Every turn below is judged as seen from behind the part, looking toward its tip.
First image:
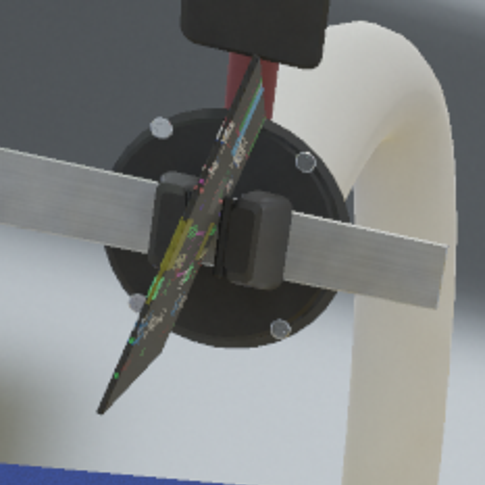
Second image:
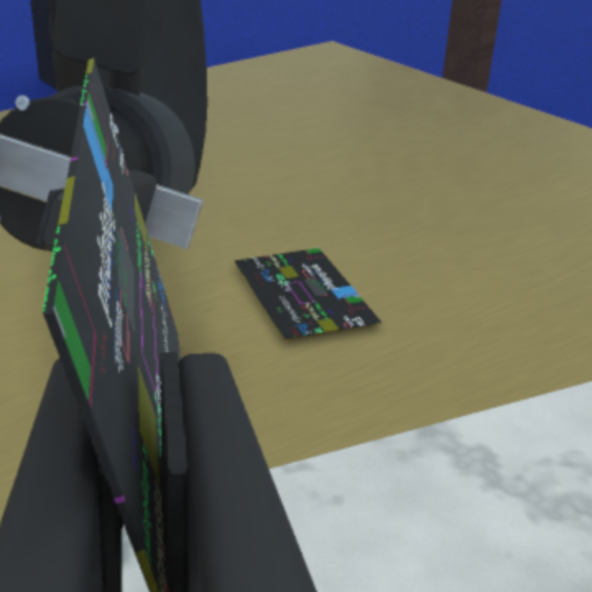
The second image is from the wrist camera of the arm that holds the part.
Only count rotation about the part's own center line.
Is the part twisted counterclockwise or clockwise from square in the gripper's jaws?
counterclockwise
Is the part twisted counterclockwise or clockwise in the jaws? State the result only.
counterclockwise
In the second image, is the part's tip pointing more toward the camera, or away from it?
away
